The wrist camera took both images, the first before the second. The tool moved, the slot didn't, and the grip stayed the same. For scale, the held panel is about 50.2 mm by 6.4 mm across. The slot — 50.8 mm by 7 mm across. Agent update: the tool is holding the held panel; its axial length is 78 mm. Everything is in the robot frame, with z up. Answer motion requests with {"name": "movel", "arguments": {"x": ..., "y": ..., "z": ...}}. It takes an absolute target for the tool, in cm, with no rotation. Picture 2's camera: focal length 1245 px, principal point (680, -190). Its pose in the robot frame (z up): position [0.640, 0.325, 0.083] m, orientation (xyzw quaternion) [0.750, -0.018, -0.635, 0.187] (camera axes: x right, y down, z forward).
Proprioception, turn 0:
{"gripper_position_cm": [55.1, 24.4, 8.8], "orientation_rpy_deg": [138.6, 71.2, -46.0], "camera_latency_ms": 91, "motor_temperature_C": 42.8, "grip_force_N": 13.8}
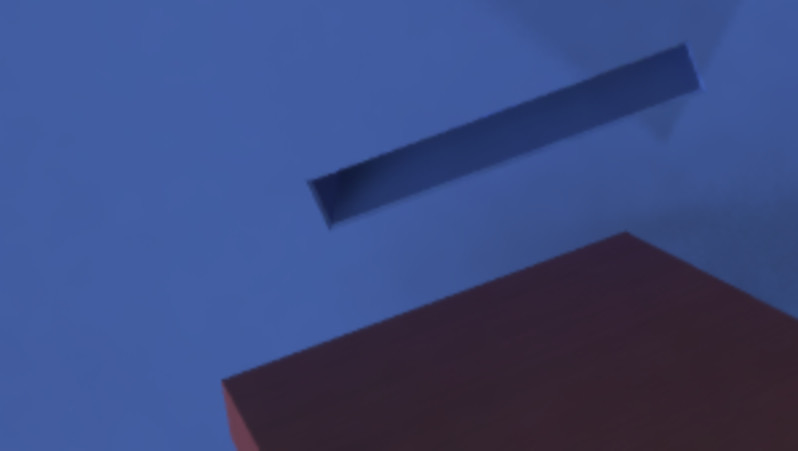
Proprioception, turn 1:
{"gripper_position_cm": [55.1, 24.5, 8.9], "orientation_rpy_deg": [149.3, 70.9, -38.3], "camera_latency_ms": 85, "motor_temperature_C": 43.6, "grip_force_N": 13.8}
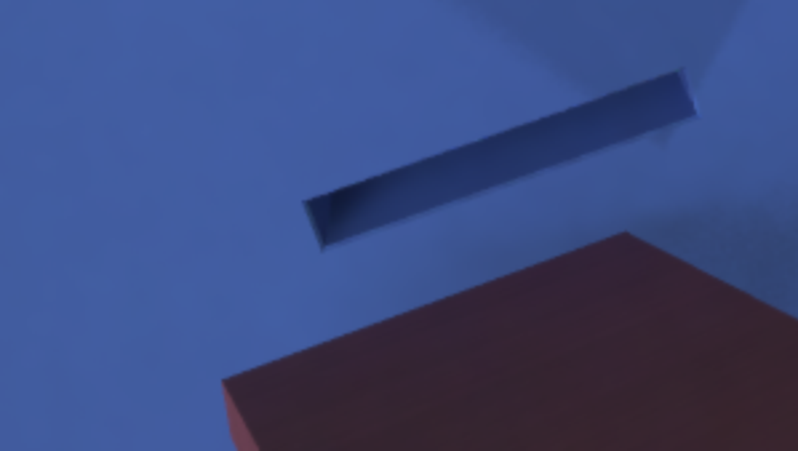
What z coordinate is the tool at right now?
8.9 cm
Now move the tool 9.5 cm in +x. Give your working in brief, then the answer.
Now at [55.1, 24.5, 8.9]
Move by [9.5, 0.0, 0.0]
x: 55.1 + 9.5 = 64.6
y: 24.5 + 0.0 = 24.5
z: 8.9 + 0.0 = 8.9
So: {"name": "movel", "arguments": {"x": 64.6, "y": 24.5, "z": 8.9}}
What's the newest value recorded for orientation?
[149.3, 70.9, -38.3]
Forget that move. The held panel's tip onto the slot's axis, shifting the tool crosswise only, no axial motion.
{"name": "movel", "arguments": {"x": 55.1, "y": 25.5, "z": 7.7}}
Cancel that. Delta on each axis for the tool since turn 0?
[0.0, 0.1, 0.1]
